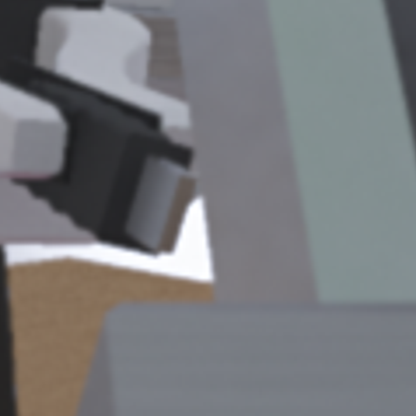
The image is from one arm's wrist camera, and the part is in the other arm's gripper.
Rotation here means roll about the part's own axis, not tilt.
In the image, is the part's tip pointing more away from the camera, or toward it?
toward

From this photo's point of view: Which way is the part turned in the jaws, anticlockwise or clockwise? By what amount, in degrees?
10.4° clockwise

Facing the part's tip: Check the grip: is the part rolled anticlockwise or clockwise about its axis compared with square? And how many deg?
10.4° clockwise
